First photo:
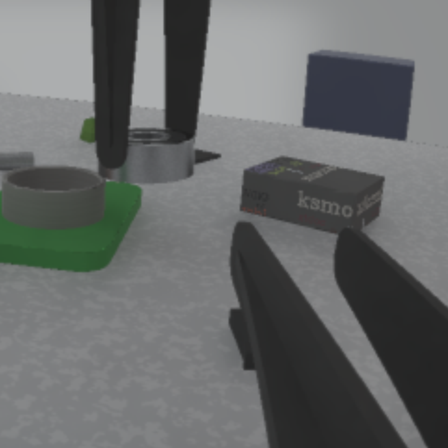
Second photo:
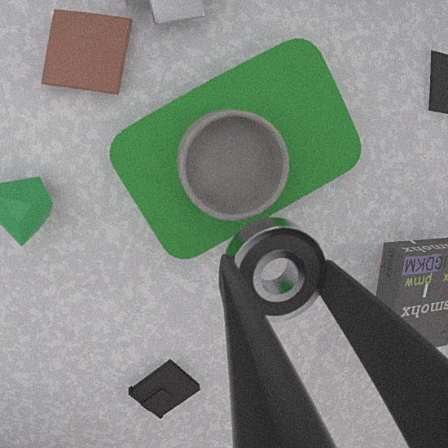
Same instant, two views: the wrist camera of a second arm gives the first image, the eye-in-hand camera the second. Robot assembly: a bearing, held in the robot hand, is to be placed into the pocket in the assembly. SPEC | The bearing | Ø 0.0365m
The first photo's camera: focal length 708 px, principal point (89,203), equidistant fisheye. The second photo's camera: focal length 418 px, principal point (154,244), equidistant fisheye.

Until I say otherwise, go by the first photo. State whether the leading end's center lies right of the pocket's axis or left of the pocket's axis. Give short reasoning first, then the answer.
Leading end at (145,171), pocket at (53,177)
Gap along the axis ≈ 7.0 mm
Pushed straight in, it lands at (144,189)
Its miss has a component of 91.6 px right
Scale that way ≈ 2.55 px/mm
Offset = 91.6 / 2.55 = 35.9 mm
Final answer: Right

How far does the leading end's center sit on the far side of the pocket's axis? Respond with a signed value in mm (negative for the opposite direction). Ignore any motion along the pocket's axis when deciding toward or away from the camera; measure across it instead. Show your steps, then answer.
The first photo: leading end at (145,171), pocket at (53,177)
The second photo: leading end at (269,263), pocket at (236,166)
Let g be the gap along the axis, d the offset away from the first photo's camera, and s the offset to the right in the first photo
s ≈ 35.9 mm
In the first photo it looks 2.7 mm out along the axis: 0.97 g + 0.25 d - 0.02 s = 2.7
In the second photo it looks 21.0 mm across the axis (down is positive): -0.98 d + 0.22 s = 21.0
Solving: g = 7.0 mm, d = -13.4 mm
Final answer: -13.4
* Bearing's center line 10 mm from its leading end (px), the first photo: (145,146)
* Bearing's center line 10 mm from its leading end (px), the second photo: (276,272)
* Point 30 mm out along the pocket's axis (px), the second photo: (256,182)
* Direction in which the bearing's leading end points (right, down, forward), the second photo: [0.00, -0.29, 0.96]
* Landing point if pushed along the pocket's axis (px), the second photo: (265,256)
